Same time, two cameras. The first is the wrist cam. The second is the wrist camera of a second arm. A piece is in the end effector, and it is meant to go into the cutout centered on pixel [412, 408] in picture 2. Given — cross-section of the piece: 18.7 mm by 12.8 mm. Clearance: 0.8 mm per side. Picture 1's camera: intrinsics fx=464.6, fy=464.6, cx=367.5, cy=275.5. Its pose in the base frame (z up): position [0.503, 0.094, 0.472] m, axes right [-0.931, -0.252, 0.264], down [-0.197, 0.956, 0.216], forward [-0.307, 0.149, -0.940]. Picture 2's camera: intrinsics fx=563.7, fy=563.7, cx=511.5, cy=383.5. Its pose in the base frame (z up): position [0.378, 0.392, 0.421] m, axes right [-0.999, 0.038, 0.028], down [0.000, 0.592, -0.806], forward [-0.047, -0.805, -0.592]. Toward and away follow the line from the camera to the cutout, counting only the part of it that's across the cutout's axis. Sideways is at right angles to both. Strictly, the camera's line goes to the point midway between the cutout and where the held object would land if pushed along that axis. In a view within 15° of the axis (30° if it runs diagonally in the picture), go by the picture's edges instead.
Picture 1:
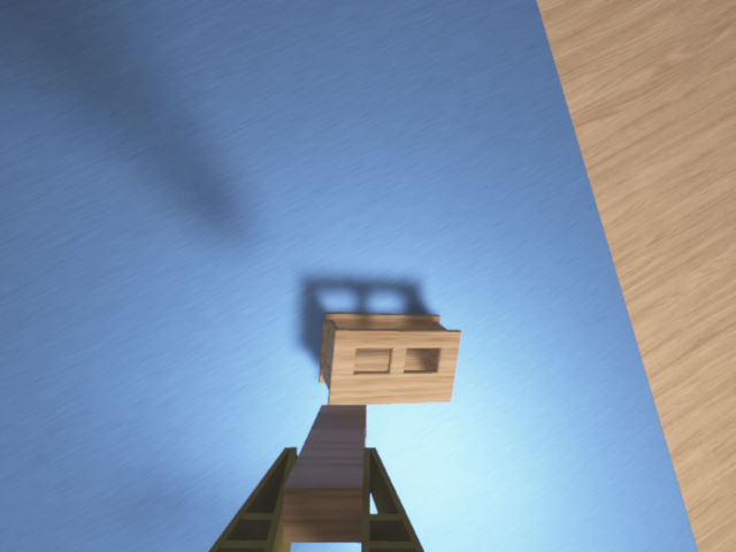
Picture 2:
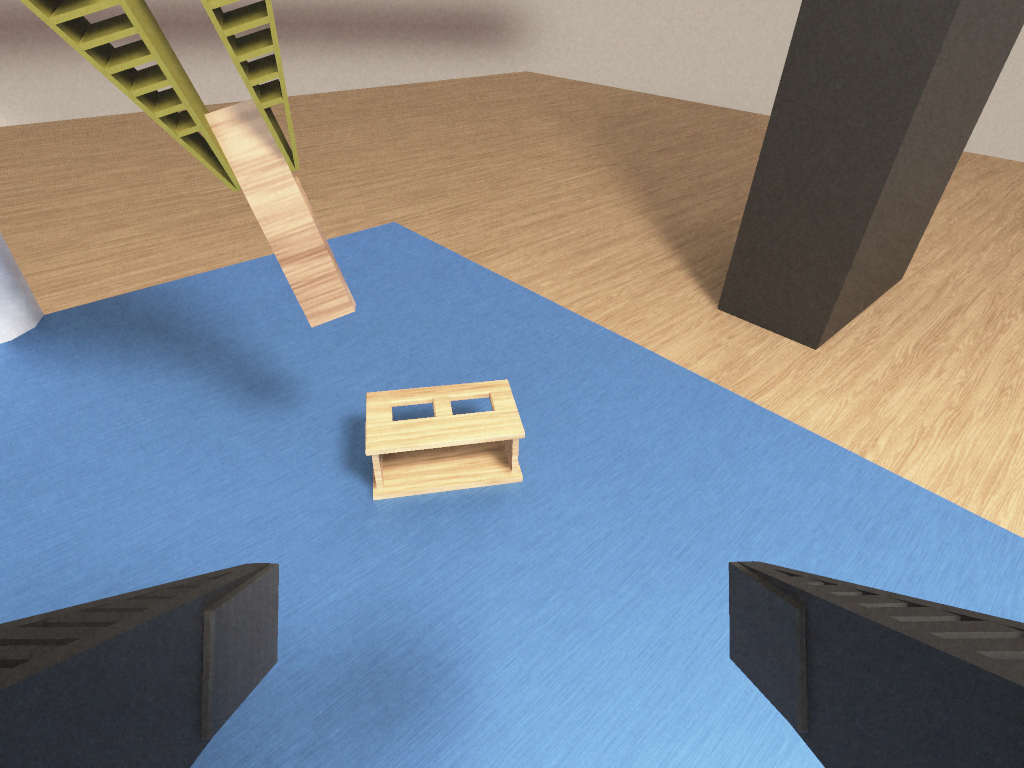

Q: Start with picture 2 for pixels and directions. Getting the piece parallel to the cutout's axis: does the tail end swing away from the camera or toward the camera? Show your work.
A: If it were straight, the piece would be seen about 62° from end-on
It's seen about 78° from end-on
Its tail end leans 78 - 62 = 16° away from the camera, so its tip points toward the camera
Answer: toward
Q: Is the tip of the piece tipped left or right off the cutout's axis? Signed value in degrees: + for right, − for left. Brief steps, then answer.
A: Tip at [334, 315]
50 mm back along its center line: [277, 196]
If it were straight, that would be at [312, 195]
The difference has a component of 38.6 px left
At about 2.82 px/mm, that's 38.6 / 2.82 = 13.7 mm
Its tail end leans asin(13.7 / 50) = 16° that way, so its tip points right
Answer: 16
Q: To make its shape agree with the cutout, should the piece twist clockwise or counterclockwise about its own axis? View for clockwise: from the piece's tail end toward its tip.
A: clockwise
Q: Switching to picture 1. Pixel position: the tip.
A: [343, 420]
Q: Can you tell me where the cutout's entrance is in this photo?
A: [373, 360]
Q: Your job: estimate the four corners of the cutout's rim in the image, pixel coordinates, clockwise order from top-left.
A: [356, 348], [392, 348], [389, 372], [353, 373]
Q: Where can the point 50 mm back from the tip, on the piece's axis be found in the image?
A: [334, 465]
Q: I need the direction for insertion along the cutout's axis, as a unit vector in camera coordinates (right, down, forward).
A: [-0.26, -0.22, 0.94]
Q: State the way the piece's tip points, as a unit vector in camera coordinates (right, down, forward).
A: [0.01, 0.04, 1.00]
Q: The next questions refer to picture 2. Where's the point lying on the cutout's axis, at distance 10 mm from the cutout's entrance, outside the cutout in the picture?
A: [411, 392]
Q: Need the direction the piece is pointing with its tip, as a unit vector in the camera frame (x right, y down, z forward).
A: [0.30, 0.86, 0.42]
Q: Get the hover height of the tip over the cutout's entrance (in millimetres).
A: 56.0 mm
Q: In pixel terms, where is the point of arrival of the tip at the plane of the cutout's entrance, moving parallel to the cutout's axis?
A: [352, 418]
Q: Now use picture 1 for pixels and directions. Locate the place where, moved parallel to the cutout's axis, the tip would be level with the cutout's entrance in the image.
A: [321, 366]
